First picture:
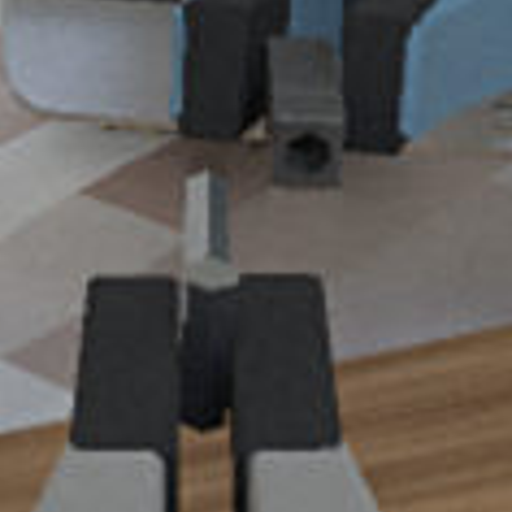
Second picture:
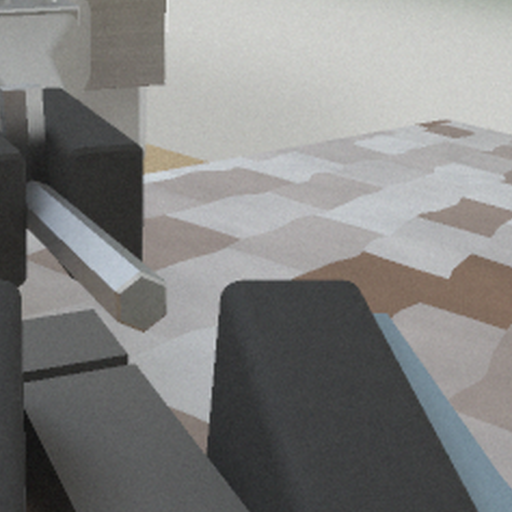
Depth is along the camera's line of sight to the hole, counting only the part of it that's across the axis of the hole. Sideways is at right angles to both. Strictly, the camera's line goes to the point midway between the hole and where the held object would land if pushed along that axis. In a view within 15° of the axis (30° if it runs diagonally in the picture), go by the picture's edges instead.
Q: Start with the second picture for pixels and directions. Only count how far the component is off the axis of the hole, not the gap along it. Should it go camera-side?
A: Yes.
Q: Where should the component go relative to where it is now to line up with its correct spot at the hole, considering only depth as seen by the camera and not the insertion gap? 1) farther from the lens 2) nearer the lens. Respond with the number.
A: 2
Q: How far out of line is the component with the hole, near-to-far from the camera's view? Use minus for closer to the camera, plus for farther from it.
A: +5.7 mm
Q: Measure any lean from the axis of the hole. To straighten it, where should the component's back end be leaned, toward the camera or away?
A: It should be leaned toward the camera.
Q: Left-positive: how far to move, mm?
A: 8.4 mm
